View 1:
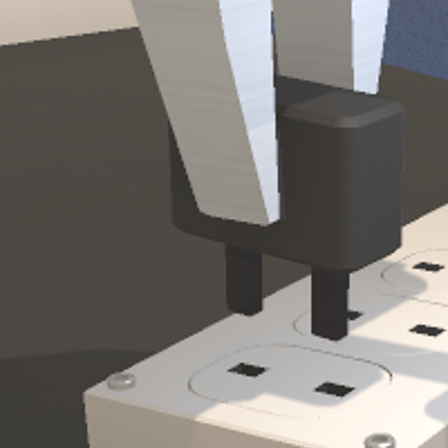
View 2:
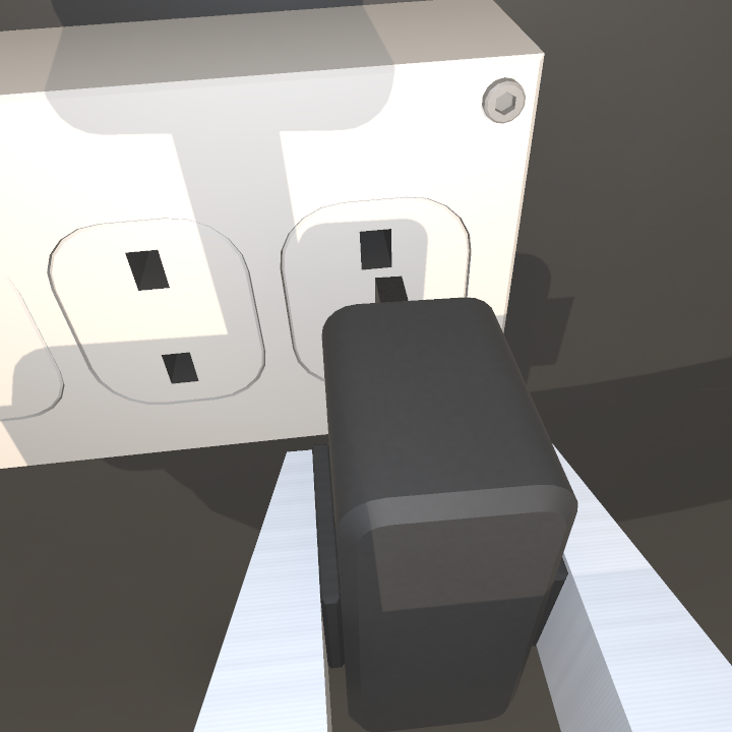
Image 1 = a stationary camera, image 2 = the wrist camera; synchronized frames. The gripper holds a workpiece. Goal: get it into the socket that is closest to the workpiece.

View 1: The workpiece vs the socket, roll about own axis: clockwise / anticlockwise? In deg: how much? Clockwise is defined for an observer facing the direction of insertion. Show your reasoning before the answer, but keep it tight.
Across its tip, its midline runs from (233, 308) to (342, 340)
Matched to the socket, that would run from (231, 309) to (344, 339)
So it's rolled about 2° clockwise
Final answer: Clockwise, 2 deg

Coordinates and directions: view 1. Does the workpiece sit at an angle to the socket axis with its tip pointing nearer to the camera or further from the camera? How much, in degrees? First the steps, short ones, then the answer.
Tip at (286, 324)
30 mm back along its center line: (285, 185)
If it were straight, that would be at (278, 184)
The difference has a component of 1.2 px nearer to the camera
At about 1.4 px/mm, that's 1.2 / 1.4 = 0.9 mm
Its rear end leans asin(0.9 / 30) = 2° that way, so its tip points further from the camera
Final answer: Further, 2 deg

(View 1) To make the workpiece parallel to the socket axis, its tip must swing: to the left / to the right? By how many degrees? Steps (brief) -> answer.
Tip at (286, 324)
30 mm back along its center line: (285, 185)
If it were straight, that would be at (278, 184)
The difference has a component of 6.7 px to the right
At about 5.06 px/mm, that's 6.7 / 5.06 = 1.3 mm
Its rear end leans asin(1.3 / 30) = 2° that way, so its tip points to the left
Final answer: Right, 2 deg
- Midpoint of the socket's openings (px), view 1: (290, 379)
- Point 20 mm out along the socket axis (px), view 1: (285, 290)
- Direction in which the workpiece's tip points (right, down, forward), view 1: [-0.05, 0.92, 0.39]
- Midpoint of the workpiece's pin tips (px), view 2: (386, 349)
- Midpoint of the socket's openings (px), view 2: (377, 302)
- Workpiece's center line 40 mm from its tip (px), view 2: (430, 564)
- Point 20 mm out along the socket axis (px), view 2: (393, 380)
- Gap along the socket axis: 12.5 mm
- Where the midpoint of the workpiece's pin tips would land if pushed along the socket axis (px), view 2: (377, 302)
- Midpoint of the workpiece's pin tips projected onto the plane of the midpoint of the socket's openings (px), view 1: (290, 379)
